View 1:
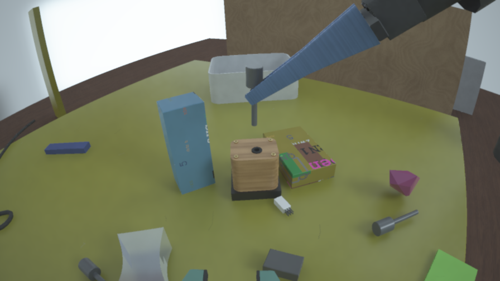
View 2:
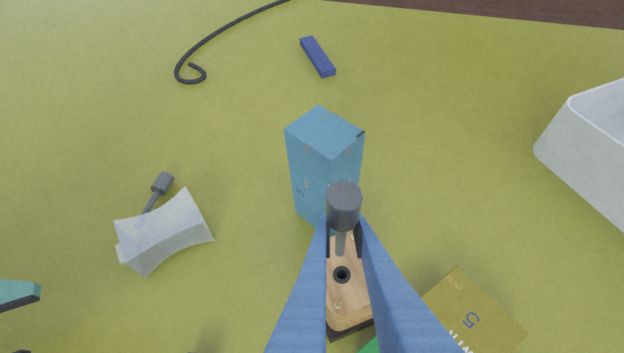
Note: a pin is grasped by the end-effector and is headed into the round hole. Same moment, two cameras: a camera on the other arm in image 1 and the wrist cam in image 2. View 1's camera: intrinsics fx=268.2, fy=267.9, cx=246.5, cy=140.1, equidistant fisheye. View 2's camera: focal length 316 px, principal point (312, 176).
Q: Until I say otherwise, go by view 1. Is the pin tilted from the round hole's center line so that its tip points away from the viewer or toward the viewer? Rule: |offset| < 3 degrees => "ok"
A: ok
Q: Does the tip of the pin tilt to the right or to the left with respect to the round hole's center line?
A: Left
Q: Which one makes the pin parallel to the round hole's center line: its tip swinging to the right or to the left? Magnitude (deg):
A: Right, 2 degrees
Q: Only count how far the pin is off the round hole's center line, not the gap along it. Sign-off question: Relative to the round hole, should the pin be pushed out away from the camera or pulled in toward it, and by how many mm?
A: Out away from the camera, 2 mm
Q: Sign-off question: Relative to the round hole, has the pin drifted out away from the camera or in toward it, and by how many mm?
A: In toward the camera, 2 mm
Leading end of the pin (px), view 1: (254, 125)
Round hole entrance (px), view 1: (256, 149)
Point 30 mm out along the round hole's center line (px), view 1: (255, 121)
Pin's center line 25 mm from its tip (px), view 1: (254, 99)
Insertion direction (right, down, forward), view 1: [0.04, 0.85, 0.53]
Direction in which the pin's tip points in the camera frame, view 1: [0.01, 0.84, 0.54]
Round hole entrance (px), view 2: (341, 274)
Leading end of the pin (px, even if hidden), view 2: (339, 252)
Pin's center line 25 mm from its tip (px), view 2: (341, 230)
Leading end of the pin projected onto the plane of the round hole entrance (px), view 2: (338, 272)
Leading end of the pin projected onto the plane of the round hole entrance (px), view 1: (255, 150)
